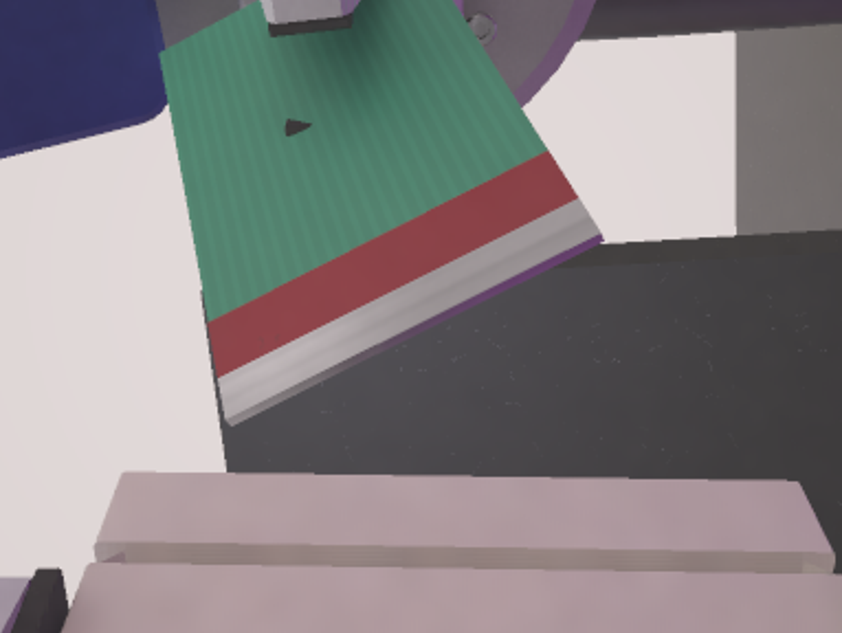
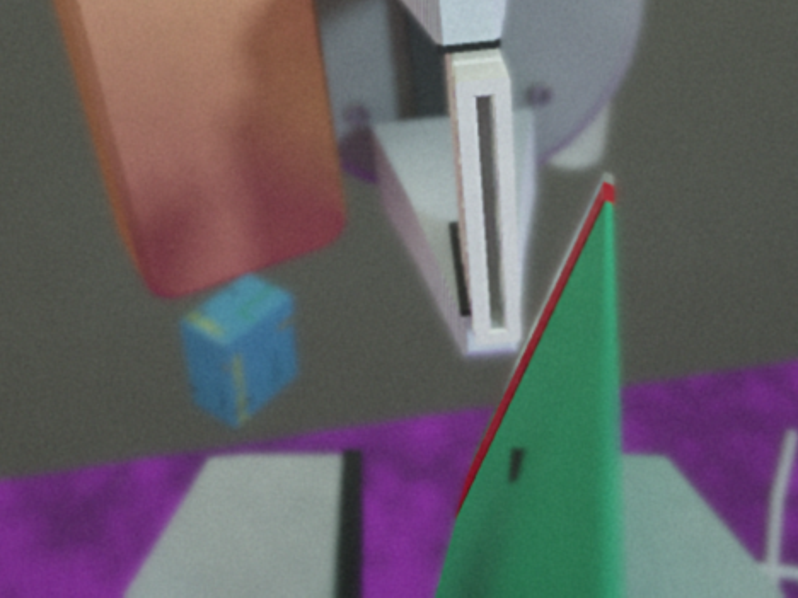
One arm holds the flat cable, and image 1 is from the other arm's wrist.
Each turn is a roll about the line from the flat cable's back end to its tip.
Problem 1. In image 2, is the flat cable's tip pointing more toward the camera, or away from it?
Away

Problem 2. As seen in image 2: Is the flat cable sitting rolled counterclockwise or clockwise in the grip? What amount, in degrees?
Clockwise, 20°
